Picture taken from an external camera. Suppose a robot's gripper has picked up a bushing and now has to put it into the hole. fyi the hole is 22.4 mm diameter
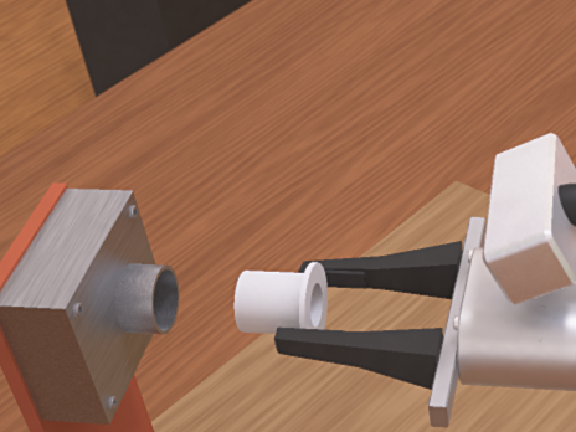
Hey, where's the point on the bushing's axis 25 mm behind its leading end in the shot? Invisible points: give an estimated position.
(311, 304)
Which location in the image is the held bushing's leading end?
(244, 301)
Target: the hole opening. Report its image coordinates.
(165, 299)
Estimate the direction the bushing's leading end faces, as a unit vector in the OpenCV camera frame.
[-0.98, -0.04, 0.19]
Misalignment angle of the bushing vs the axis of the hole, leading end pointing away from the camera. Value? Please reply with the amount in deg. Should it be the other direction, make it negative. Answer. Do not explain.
0
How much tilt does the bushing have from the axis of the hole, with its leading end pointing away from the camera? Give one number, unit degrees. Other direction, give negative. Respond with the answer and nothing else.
0
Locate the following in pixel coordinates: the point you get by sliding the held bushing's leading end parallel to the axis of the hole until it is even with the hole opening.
(167, 298)
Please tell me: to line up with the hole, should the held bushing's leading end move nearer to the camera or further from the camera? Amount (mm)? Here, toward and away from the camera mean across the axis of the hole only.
nearer, 1.0 mm
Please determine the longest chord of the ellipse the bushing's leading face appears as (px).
61 px
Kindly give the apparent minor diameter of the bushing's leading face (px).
20 px
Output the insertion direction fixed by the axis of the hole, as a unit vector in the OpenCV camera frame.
[-0.98, -0.04, 0.19]
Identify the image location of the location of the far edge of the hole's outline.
(177, 300)
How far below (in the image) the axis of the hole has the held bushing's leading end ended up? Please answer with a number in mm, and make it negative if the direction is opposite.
-0.7
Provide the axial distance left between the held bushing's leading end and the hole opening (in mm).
29.5 mm
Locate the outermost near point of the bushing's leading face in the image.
(234, 301)
